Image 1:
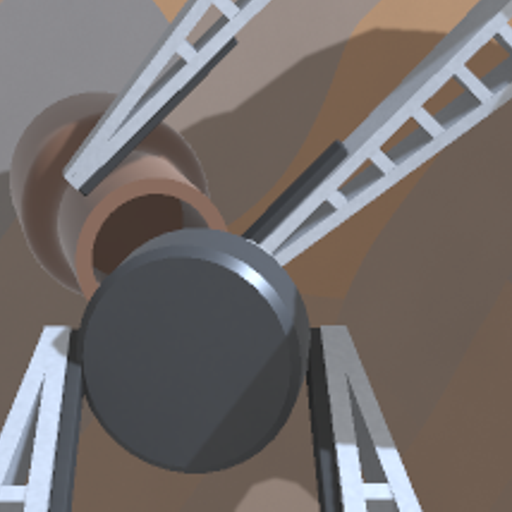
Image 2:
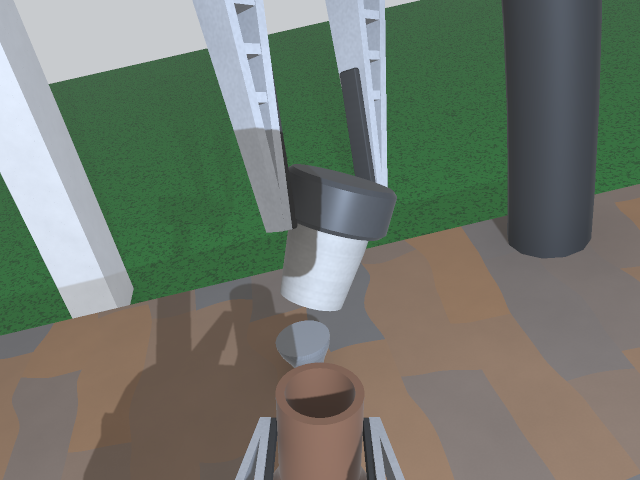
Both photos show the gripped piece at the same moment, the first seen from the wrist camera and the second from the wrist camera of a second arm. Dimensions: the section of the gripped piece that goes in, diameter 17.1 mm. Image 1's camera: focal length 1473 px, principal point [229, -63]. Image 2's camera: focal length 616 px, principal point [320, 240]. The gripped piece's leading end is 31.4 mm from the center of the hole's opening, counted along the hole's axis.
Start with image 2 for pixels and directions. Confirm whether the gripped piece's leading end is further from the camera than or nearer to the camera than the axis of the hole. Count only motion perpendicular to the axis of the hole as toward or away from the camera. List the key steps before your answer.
Image 2: tip at [311, 298], hole at [319, 391]
Image 1: tip at [231, 293], hole at [154, 256]
Let g be the gap along the axis, d the offset away from image 2's camera, and s the offset to the right in image 2
s ≈ -2.0 mm
In image 2 it looks 19.9 mm out along the axis: 0.73 g + 0.68 d + 0.01 s = 19.9
In image 1 it looks 4.8 mm across the axis (right is positive): -0.98 d - 0.17 s = 4.8
Solving: g = 31.5 mm, d = -4.6 mm
Final answer: nearer
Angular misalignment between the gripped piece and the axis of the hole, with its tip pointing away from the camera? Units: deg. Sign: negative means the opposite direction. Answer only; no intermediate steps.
-17
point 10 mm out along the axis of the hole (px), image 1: [165, 271]
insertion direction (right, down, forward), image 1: [-0.21, 0.00, 0.98]
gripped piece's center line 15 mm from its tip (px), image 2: [328, 233]
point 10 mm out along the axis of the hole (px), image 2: [319, 360]
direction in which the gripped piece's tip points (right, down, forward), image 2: [-0.25, 0.95, 0.21]
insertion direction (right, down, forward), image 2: [0.00, 0.87, 0.49]
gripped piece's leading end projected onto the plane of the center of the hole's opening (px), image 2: [312, 404]
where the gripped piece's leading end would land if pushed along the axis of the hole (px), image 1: [185, 241]
